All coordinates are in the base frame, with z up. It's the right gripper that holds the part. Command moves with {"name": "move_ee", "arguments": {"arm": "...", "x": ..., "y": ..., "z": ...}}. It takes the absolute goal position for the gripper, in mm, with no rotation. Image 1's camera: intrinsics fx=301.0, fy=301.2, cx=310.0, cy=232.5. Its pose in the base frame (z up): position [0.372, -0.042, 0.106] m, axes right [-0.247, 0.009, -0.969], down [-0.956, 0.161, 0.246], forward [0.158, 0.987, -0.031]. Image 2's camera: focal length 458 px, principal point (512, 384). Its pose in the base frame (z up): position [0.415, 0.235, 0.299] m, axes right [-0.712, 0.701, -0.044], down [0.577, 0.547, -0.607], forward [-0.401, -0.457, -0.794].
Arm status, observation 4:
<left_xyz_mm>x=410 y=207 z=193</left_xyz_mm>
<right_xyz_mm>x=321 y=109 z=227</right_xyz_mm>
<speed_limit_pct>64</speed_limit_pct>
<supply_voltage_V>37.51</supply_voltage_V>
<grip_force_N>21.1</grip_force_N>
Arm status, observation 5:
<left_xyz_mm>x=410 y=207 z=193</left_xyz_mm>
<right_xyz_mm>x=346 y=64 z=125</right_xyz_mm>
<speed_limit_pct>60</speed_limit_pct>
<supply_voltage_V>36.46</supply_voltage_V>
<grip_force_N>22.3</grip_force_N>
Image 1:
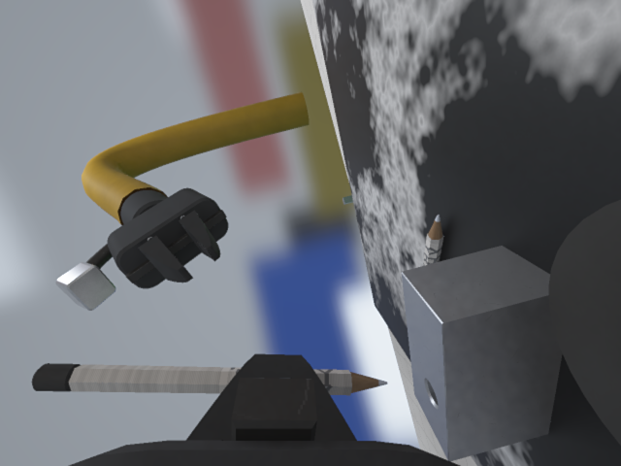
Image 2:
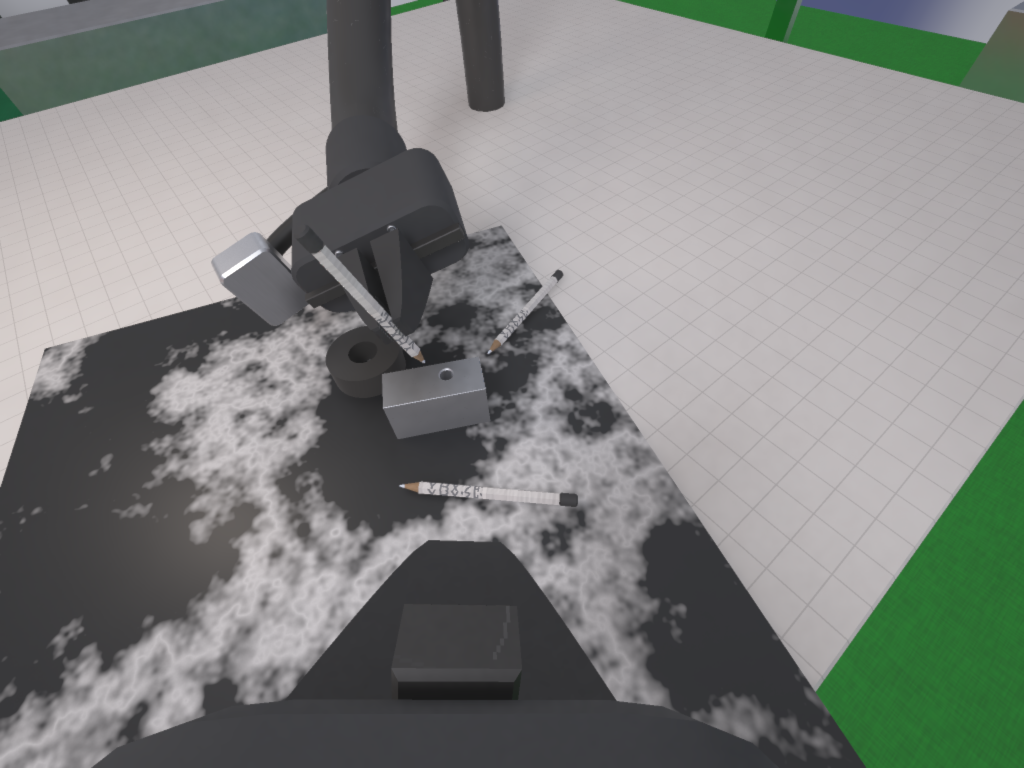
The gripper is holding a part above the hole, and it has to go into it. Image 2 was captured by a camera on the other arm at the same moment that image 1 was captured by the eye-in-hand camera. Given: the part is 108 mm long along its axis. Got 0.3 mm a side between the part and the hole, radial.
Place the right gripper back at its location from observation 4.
{"name": "move_ee", "arguments": {"arm": "right", "x": 321, "y": 109, "z": 227}}

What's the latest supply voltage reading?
36.46 V
